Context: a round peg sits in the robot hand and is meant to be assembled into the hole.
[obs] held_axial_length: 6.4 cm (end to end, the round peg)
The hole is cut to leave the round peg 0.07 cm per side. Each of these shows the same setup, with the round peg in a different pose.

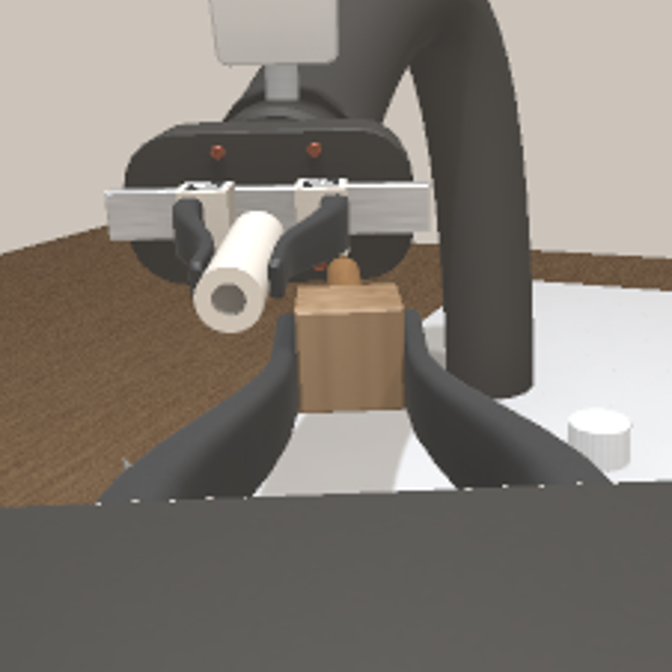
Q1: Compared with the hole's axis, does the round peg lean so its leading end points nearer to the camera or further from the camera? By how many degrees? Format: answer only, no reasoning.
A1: further, 5 degrees

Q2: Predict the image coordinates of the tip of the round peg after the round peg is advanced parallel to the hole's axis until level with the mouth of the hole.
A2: (344, 255)

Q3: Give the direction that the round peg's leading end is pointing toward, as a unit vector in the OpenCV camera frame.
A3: [-0.04, -0.20, 0.98]

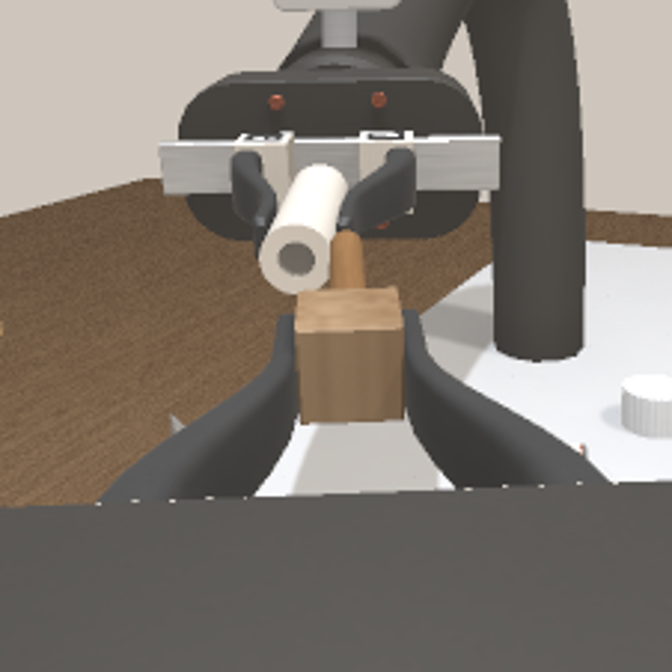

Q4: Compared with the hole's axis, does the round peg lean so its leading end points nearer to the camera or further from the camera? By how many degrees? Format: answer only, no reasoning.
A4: further, 1 degree

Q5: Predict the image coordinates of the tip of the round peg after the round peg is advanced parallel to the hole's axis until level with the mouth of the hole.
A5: (347, 241)

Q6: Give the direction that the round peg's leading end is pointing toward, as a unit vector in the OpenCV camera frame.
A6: [-0.03, -0.34, 0.94]

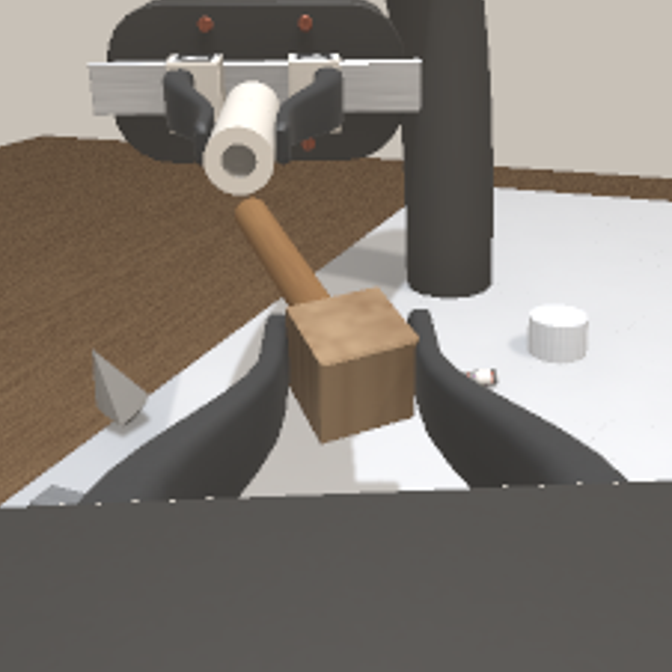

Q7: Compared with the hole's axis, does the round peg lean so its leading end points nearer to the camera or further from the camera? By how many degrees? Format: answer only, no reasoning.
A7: nearer, 4 degrees

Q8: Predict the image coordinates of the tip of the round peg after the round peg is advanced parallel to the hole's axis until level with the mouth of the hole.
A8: (257, 175)

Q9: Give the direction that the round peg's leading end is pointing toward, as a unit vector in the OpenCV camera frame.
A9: [-0.40, -0.49, 0.78]

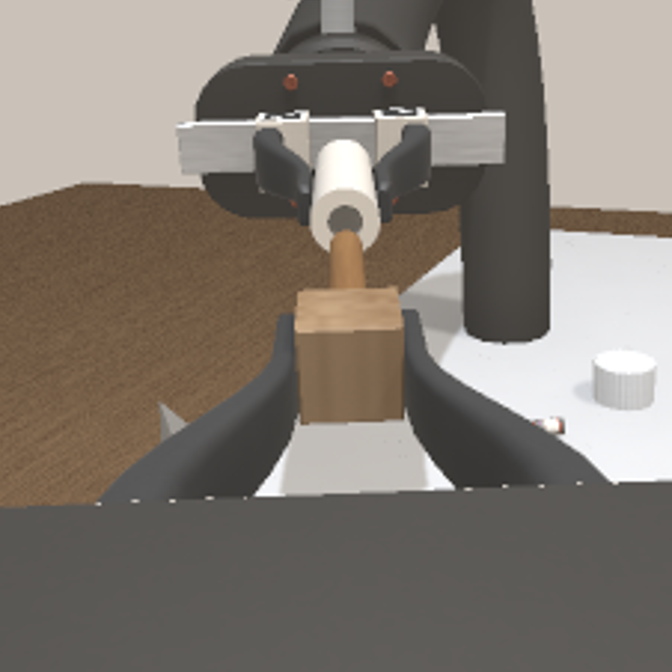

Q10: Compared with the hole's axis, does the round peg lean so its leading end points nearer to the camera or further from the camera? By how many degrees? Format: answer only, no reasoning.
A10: 0 degrees

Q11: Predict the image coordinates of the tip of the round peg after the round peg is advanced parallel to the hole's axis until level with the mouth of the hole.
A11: (345, 222)

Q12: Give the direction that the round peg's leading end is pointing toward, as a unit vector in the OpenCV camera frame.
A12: [-0.03, -0.34, 0.94]

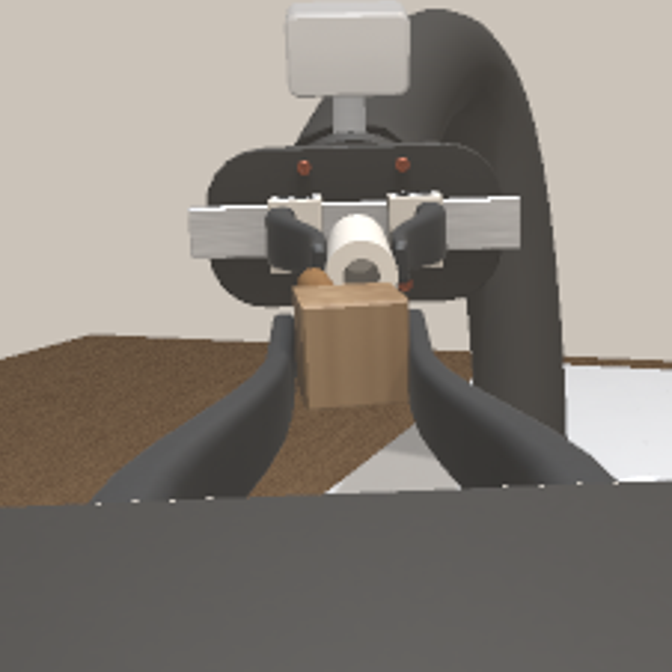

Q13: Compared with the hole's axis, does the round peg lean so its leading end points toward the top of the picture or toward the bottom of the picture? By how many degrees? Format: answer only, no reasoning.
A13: 0 degrees

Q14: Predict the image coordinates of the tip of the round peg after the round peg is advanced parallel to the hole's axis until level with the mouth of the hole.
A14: (314, 278)

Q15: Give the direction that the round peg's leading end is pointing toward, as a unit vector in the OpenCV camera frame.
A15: [-0.16, -0.15, 0.98]

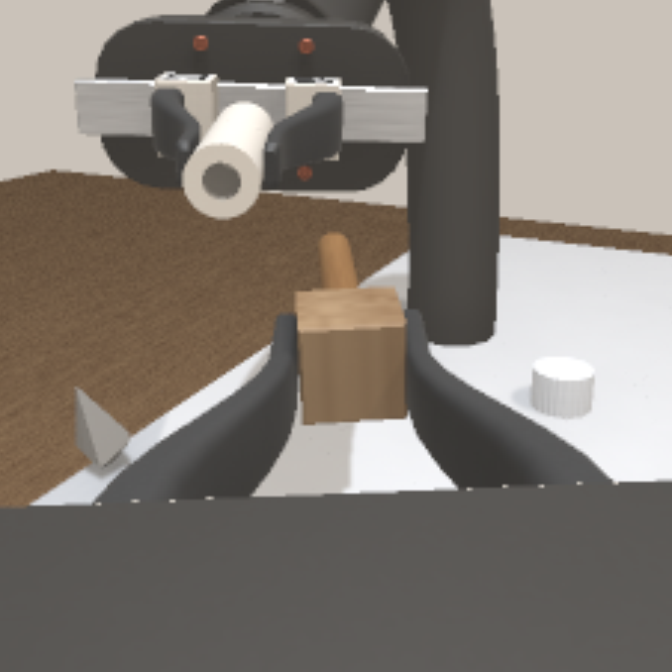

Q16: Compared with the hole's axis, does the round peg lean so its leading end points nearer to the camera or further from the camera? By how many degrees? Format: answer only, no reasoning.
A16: further, 1 degree

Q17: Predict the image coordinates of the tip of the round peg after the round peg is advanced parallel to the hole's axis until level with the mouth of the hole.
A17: (333, 241)

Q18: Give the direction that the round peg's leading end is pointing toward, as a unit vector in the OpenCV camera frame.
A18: [-0.08, -0.33, 0.94]

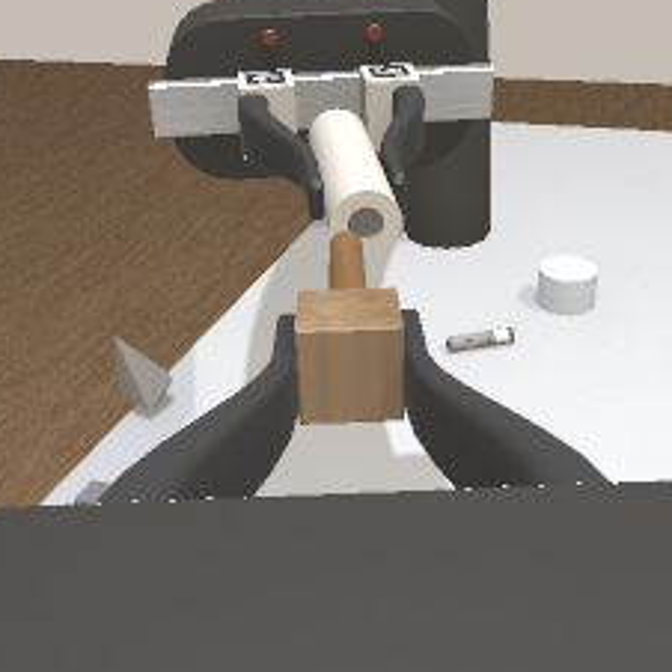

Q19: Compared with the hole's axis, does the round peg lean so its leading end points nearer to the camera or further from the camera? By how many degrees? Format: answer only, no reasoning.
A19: further, 10 degrees

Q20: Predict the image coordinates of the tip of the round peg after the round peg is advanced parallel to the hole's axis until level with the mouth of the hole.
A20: (340, 226)

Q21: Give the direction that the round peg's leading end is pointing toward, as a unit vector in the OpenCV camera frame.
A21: [-0.03, -0.34, 0.94]

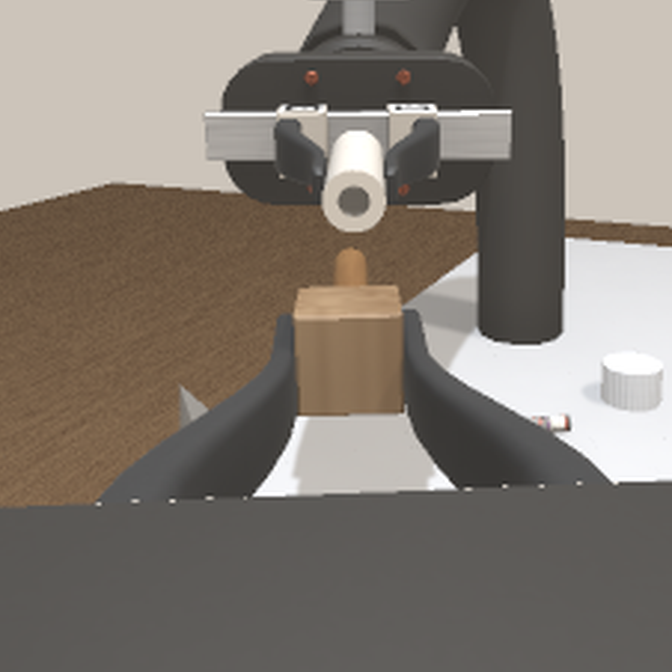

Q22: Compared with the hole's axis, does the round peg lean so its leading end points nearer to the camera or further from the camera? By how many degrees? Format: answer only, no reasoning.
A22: further, 5 degrees

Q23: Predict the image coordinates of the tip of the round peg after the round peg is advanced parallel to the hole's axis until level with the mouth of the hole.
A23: (353, 217)

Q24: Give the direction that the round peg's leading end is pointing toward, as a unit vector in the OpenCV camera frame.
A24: [-0.01, -0.25, 0.97]
